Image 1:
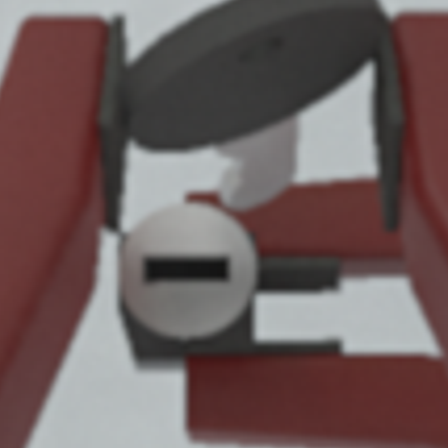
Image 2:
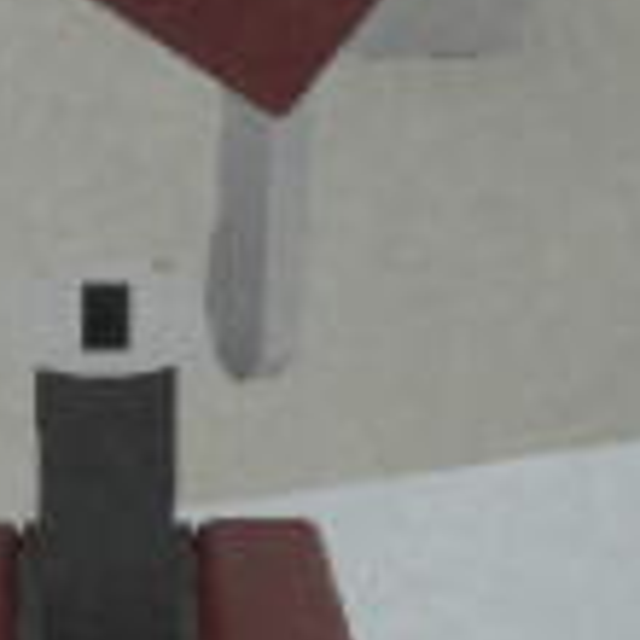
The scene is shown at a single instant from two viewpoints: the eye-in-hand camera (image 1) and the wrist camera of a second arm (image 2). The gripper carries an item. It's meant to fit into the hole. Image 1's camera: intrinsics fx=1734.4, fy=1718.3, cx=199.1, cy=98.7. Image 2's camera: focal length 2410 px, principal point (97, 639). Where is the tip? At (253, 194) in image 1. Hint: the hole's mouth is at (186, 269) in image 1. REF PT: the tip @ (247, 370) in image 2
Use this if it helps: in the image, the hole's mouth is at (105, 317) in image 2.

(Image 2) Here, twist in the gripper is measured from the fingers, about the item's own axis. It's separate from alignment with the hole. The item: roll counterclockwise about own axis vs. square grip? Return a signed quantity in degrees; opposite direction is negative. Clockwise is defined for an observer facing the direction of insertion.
23
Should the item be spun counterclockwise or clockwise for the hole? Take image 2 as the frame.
Clockwise
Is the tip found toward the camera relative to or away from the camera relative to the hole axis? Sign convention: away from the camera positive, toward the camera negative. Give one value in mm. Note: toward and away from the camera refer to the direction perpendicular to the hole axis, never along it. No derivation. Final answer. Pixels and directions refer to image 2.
-6.8
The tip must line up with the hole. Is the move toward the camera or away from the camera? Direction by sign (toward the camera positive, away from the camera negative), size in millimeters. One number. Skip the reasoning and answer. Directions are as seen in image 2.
-6.8
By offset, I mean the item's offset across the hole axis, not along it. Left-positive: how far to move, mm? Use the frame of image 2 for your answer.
8.5 mm
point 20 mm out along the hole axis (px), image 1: (178, 212)
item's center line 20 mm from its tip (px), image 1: (252, 129)
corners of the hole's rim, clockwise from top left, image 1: (142, 256), (230, 255), (230, 282), (142, 283)
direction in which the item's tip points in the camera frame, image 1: [0.03, 0.36, 0.93]
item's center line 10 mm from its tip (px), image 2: (252, 213)
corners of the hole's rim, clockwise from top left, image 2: (81, 282), (129, 282), (131, 353), (80, 353)
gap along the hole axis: 0.1 mm
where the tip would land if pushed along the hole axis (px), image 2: (247, 373)
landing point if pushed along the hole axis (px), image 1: (253, 194)
